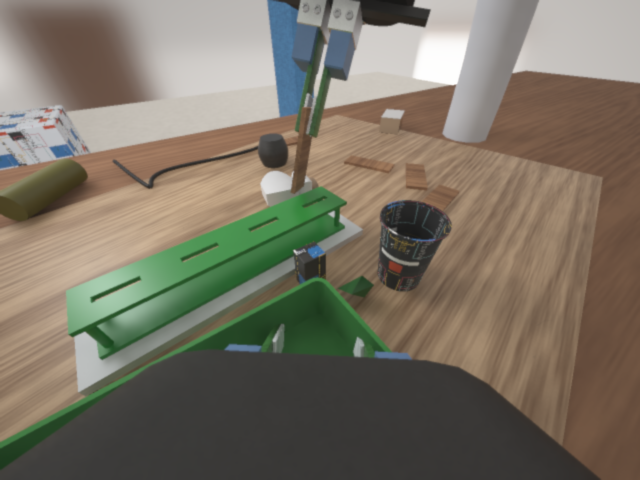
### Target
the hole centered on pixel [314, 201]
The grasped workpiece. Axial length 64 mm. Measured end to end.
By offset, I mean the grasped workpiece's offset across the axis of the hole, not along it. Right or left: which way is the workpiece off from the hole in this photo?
It's off to the left.
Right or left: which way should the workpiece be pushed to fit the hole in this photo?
It should be pushed to the right.
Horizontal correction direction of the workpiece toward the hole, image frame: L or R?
R
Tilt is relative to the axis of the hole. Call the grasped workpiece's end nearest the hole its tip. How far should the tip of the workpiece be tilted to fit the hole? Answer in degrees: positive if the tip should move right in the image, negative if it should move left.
+12°
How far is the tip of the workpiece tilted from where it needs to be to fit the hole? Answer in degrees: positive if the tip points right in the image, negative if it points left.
-12°
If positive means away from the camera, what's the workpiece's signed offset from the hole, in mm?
+12 mm
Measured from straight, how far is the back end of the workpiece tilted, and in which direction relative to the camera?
8°, away from the camera
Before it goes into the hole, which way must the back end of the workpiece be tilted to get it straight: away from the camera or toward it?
The back end must be tilted 8° toward the camera.
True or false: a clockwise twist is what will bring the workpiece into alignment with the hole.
True
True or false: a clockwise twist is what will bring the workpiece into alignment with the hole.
True
